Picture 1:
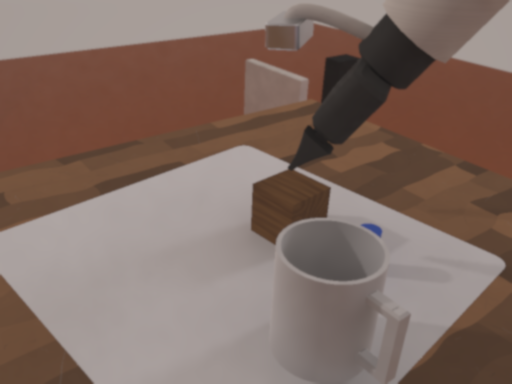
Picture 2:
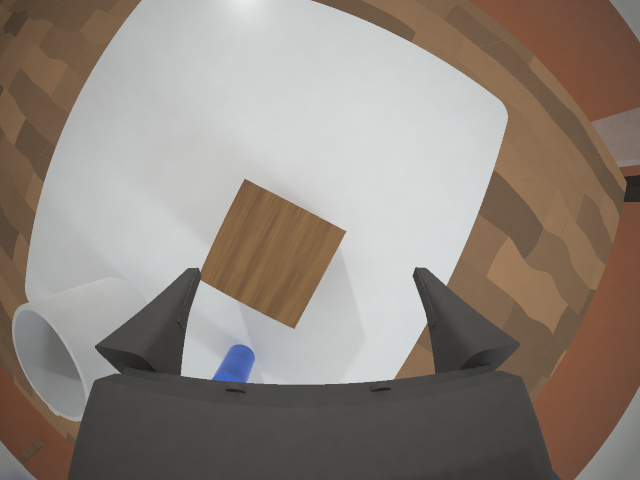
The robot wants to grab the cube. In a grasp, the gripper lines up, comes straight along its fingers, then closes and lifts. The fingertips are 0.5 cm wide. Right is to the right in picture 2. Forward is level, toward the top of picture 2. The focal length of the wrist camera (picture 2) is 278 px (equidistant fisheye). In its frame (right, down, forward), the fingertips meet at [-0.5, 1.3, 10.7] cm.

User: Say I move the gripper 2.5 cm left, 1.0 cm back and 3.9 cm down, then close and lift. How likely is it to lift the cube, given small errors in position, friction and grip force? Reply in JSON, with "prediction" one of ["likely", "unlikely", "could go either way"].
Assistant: {"prediction": "could go either way"}

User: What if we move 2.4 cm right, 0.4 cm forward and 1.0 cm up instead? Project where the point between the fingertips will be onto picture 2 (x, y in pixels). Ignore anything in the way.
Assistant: [374, 265]
